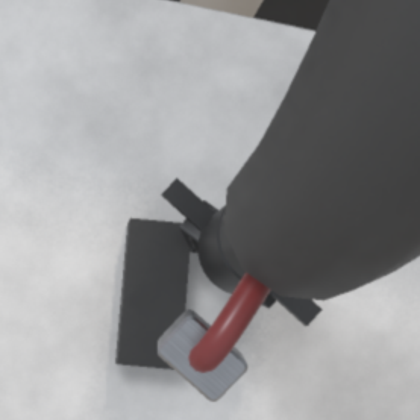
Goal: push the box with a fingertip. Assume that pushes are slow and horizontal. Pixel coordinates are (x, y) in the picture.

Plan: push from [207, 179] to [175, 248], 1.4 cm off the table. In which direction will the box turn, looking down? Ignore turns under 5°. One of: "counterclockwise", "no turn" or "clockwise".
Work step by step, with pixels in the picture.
In the picture, it goes mostly down.
The center of mass is at [153, 294].
The push's line passes through the center of mass.
Pushing down, through the center of mass, slides it with almost no turn.
Answer: no turn
